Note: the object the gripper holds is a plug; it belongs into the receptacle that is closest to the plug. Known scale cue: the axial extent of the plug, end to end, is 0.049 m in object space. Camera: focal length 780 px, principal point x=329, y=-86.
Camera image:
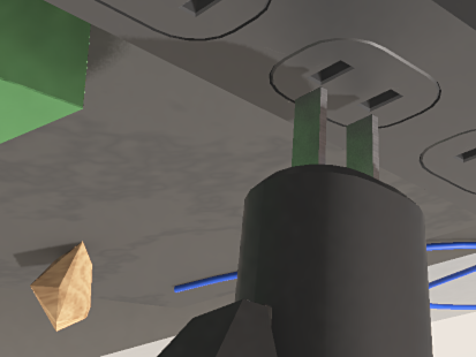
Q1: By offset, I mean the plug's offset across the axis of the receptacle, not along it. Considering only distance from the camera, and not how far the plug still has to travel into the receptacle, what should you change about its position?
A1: Move it closer to the camera
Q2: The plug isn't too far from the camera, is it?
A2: Yes, it is.
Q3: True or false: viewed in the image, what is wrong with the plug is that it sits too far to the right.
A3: False
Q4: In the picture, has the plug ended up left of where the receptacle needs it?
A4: Yes
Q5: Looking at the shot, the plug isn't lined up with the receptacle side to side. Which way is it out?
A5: Left
